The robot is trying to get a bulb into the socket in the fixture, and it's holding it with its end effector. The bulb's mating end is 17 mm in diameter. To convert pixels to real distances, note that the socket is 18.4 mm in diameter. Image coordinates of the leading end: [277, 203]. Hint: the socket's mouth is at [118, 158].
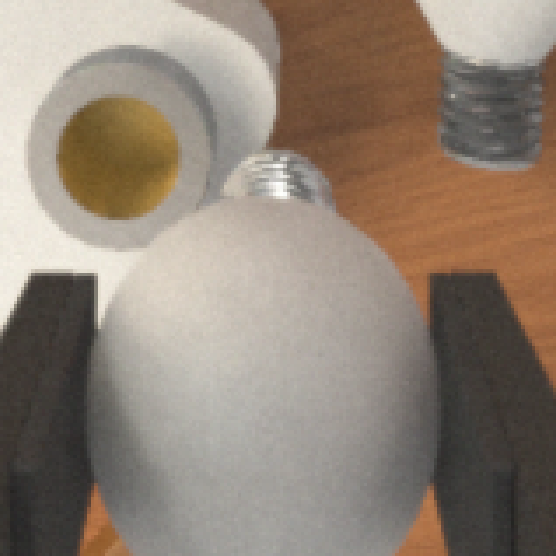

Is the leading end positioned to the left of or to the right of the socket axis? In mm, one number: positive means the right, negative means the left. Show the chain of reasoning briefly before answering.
Leading end at [277, 203], socket at [118, 158]
Gap along the axis ≈ 0.5 mm
Pushed straight in, it lands at [277, 201]
Its miss has a component of 164.7 px to the right
Scale that way ≈ 6.8 px/mm
Offset = 164.7 / 6.8 = 24.2 mm
Final answer: 24.2

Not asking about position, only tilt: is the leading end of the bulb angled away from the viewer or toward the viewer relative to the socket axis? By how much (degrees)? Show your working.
Leading end at [277, 203]
50 mm back along its center line: [256, 468]
If it were straight, that would be at [266, 445]
The difference has a component of 24.7 px away from the viewer
At about 10.33 px/mm, that's 24.7 / 10.33 = 2.4 mm
Its tail end leans asin(2.4 / 50) = 3° that way, so its leading end points toward the viewer
Final answer: 3° toward

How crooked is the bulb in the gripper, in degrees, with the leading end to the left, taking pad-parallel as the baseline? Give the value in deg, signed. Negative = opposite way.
-3

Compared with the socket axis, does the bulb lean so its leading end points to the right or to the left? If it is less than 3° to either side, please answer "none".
none
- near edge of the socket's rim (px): [132, 97]
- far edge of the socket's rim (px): [104, 218]
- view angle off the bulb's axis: 28°
